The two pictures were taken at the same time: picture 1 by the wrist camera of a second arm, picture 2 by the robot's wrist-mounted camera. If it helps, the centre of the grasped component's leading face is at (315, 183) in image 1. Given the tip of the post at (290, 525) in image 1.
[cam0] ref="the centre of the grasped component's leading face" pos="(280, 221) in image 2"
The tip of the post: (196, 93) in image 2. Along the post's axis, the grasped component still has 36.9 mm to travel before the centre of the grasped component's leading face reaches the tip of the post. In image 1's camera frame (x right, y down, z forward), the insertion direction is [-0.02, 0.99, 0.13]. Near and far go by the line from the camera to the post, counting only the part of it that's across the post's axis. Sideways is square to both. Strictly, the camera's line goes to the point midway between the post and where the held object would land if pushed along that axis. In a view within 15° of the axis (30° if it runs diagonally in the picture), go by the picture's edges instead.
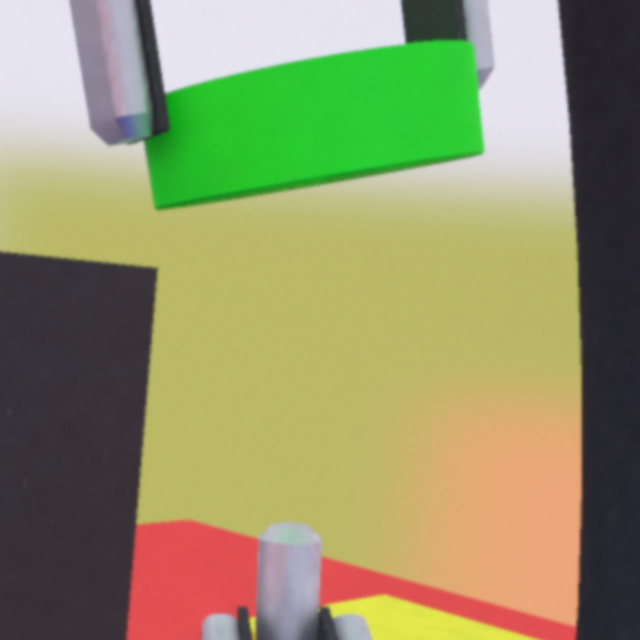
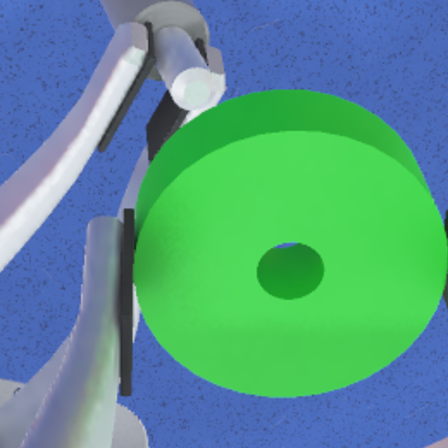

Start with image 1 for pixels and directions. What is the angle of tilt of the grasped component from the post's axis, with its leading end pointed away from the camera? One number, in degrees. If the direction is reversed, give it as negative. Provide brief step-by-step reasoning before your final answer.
Leading end at (315, 183)
10 mm back along its center line: (303, 86)
If it were straight, that would be at (319, 86)
The difference has a component of 1.8 px toward the camera
At about 1.89 px/mm, that's 1.8 / 1.89 = 1.0 mm
Its tail end leans asin(1.0 / 10) = 6° that way, so its leading end points away from the camera
Answer: 6
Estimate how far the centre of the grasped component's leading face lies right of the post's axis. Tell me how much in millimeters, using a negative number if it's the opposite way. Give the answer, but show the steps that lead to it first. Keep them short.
Leading end at (315, 183), post at (290, 525)
Gap along the axis ≈ 36.9 mm
Pushed straight on, it lands at (301, 525)
Its miss has a component of 10.5 px right
Scale that way ≈ 9.13 px/mm
Offset = 10.5 / 9.13 = 1.2 mm
Answer: 1.2
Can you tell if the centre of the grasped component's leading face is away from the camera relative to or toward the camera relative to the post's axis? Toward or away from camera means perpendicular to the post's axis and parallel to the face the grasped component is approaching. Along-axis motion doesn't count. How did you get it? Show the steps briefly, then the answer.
Image 1: leading end at (315, 183), post at (290, 525)
Image 2: leading end at (280, 221), post at (196, 93)
Let g be the gap along the axis, d the offset away from image 1's camera, and s the offset to the right in image 1
s ≈ 1.1 mm
In image 1 it looks 36.6 mm out along the axis: 0.99 g + 0.16 d = 36.6
In image 2 it looks 1.2 mm across the axis (right is positive): 0.84 d + 0.54 s = 1.2
Solving: g = 36.9 mm, d = 0.7 mm
Answer: Away
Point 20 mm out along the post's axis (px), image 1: (298, 343)
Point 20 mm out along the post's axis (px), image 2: (232, 156)
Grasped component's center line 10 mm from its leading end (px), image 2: (289, 267)
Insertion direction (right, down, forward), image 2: [-0.21, -0.41, 0.89]
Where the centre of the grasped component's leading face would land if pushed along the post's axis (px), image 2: (205, 92)
